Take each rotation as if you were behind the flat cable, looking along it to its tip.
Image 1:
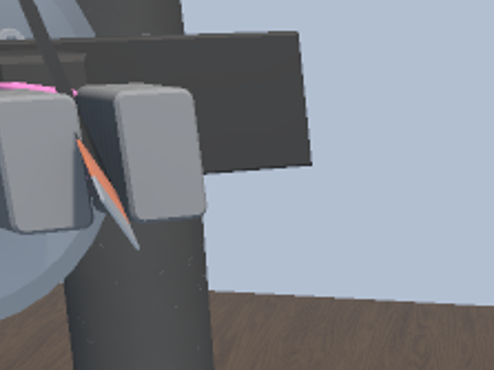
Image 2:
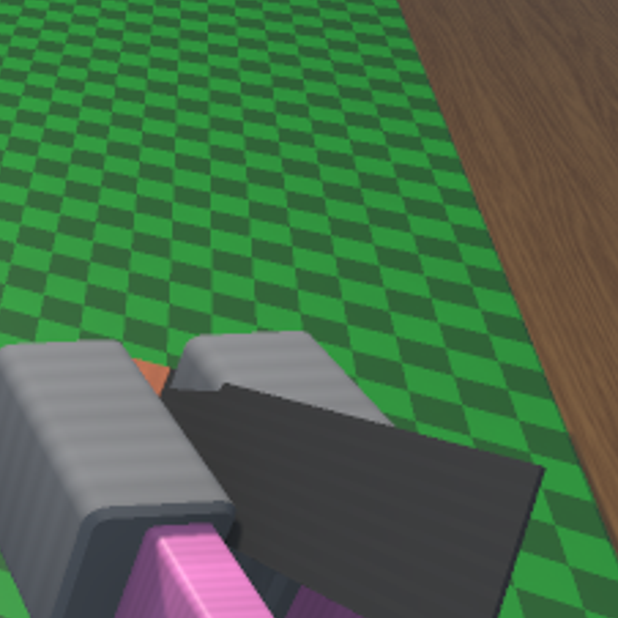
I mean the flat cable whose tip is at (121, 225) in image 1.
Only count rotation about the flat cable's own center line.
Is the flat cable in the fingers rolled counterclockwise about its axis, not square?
no

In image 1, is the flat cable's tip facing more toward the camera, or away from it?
toward
